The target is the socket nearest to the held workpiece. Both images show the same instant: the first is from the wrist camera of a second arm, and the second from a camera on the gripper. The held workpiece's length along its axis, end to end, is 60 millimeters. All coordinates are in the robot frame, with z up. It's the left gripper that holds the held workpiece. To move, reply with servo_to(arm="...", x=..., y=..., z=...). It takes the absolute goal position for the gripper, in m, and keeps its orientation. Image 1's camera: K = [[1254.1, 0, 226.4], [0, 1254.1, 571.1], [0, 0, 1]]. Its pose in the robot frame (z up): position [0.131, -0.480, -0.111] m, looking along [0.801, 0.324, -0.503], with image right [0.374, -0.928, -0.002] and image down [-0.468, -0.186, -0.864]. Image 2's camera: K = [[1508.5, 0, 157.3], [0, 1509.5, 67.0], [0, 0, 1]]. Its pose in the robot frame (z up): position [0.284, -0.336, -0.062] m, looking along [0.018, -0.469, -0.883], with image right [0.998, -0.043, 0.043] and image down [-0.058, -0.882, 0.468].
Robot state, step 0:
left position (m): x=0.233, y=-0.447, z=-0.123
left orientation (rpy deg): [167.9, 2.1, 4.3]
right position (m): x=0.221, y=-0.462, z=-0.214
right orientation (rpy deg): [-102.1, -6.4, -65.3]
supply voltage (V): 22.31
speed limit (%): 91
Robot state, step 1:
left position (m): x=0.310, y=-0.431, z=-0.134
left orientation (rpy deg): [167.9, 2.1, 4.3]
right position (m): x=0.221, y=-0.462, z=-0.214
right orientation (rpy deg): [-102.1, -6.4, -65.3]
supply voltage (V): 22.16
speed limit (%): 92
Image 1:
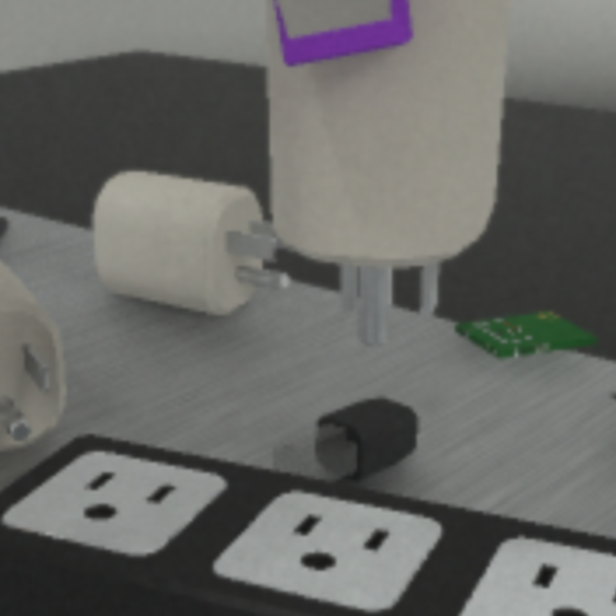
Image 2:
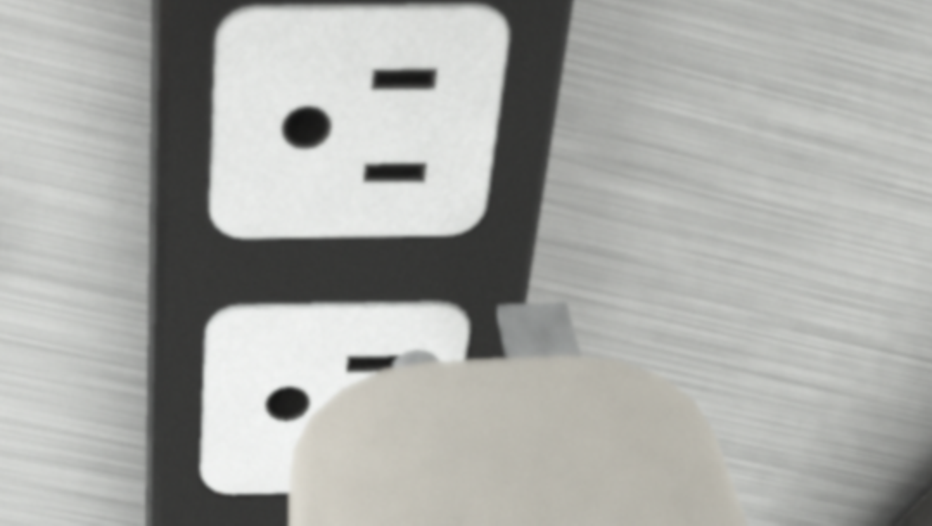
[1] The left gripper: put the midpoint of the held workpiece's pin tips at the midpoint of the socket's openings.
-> servo_to(arm="left", x=0.304, y=-0.426, z=-0.172)
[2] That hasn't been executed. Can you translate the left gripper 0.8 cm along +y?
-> servo_to(arm="left", x=0.310, y=-0.423, z=-0.134)
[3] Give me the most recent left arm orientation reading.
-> [167.9, 2.1, 4.3]
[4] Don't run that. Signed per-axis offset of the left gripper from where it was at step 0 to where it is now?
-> x=0.077, y=0.016, z=-0.011
